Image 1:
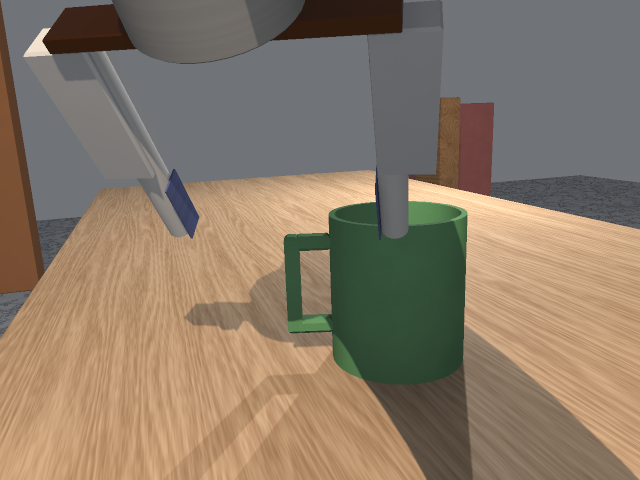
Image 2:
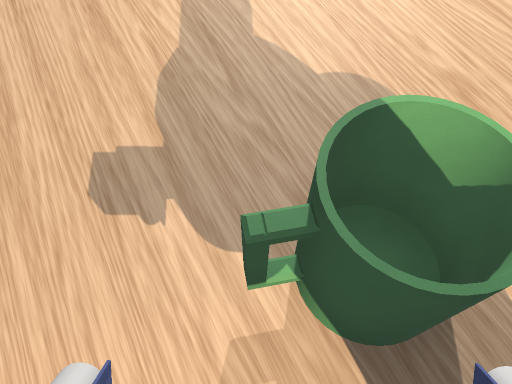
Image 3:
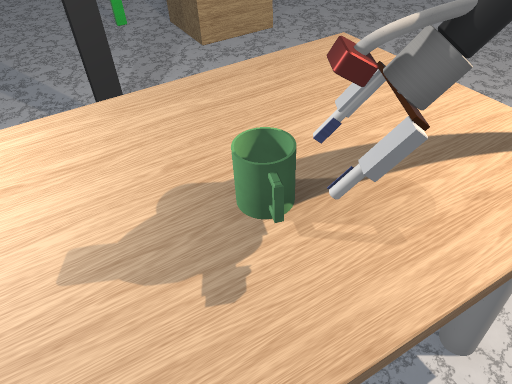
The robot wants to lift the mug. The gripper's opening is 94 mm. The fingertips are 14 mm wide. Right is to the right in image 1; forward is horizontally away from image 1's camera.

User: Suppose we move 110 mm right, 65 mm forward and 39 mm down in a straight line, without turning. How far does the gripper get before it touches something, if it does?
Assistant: About 74 mm
